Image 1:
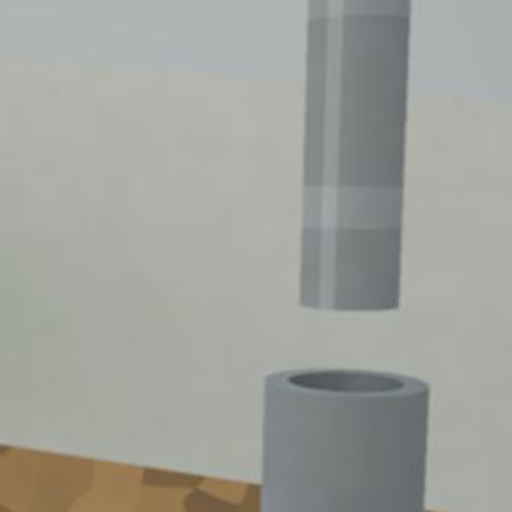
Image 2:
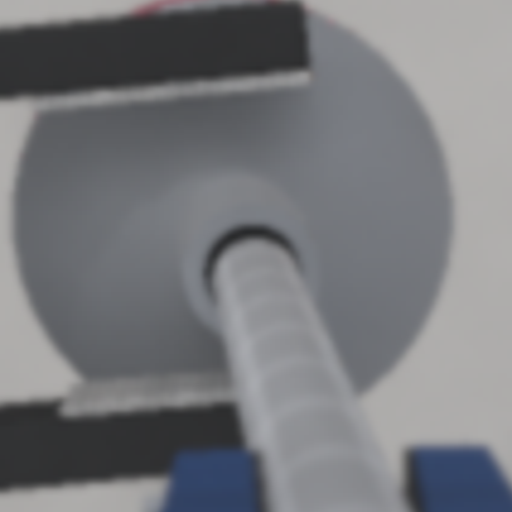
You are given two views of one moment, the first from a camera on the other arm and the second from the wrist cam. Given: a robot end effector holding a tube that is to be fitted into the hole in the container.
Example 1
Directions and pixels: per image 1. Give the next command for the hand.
It's lined up and straight, so push it straight in.
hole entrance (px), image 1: x=345, y=381
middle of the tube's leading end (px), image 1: x=348, y=305
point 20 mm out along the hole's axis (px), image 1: x=353, y=142
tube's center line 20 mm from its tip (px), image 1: x=356, y=61
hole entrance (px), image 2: x=252, y=272
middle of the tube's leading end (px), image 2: x=255, y=281
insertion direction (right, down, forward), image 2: [-0.01, 0.06, 1.00]
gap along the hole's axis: 6.5 mm
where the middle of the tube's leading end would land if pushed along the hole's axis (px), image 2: x=252, y=273
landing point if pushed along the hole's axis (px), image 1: x=346, y=381

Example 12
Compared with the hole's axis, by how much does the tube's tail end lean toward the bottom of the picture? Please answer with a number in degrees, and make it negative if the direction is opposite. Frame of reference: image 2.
-0.1
